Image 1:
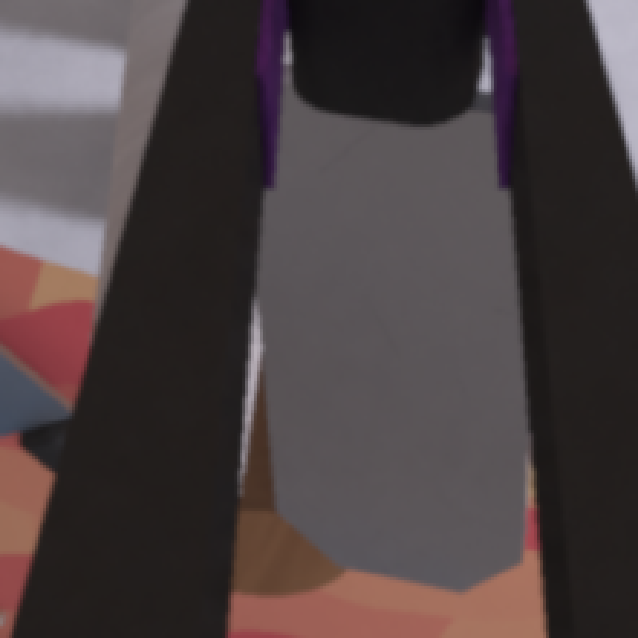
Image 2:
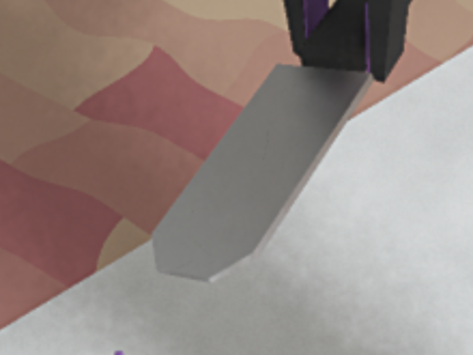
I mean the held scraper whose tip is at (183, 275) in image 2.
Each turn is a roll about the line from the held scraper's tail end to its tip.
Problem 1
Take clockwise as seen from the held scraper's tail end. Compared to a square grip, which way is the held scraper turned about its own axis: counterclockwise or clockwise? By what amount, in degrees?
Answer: Clockwise, 13°
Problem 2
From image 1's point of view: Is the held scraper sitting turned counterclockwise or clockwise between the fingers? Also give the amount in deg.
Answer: Clockwise, 13°
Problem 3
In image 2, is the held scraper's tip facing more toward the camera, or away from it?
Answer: Toward
